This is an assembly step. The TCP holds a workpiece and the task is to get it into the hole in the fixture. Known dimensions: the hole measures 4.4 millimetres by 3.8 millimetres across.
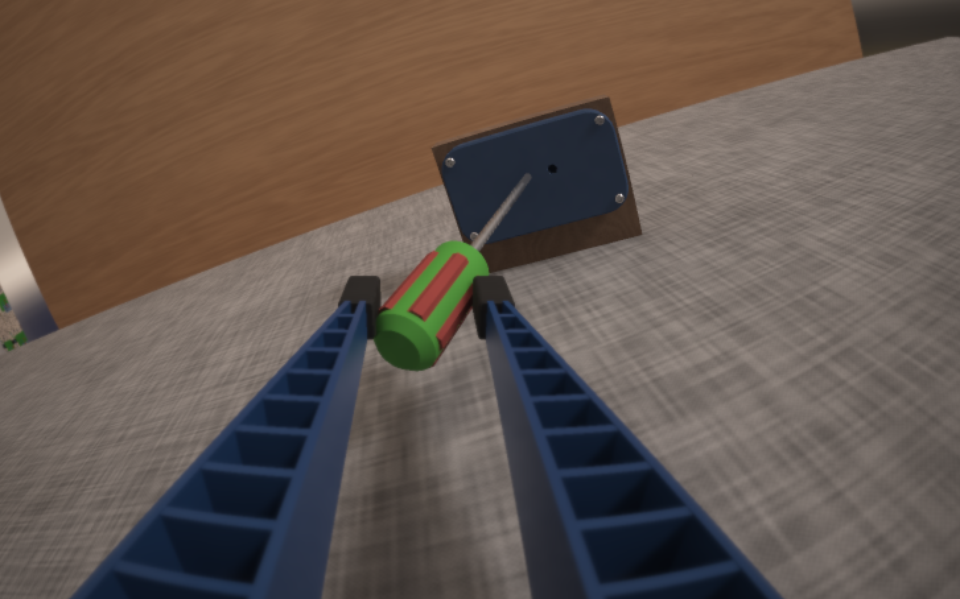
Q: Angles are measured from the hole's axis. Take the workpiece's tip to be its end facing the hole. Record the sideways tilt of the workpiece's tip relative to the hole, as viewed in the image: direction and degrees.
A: Right, 16°
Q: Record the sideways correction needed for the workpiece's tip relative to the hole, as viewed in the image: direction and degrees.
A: Left, 16°
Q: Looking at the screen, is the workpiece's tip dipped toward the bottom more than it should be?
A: No
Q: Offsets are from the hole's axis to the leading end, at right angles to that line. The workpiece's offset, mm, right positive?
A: -10.3 mm
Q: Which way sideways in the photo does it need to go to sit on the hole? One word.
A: right
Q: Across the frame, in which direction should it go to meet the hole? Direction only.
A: right
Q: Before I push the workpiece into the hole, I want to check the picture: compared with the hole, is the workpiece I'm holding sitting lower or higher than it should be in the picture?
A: lower
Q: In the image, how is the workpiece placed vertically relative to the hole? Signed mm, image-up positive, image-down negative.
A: -3.5 mm
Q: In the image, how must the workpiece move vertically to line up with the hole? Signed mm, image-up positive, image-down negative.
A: +3.5 mm
